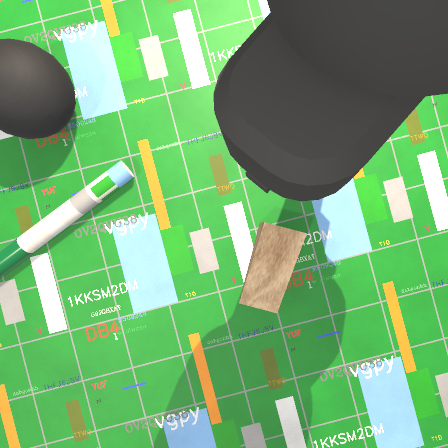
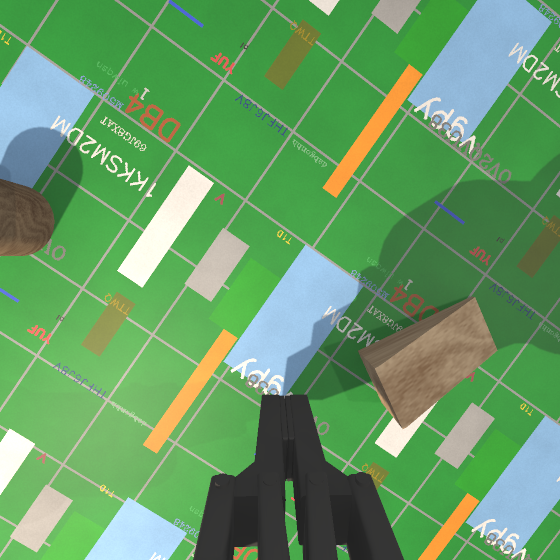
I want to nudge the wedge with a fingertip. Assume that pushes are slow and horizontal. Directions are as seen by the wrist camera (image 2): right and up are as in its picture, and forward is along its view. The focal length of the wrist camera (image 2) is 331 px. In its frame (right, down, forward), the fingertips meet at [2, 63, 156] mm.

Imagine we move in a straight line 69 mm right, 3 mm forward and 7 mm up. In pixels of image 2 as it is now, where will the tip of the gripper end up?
[427, 397]

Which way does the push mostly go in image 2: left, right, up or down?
right

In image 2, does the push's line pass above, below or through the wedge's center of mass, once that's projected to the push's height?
Below it

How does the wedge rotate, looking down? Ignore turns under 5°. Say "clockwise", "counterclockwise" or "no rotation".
counterclockwise
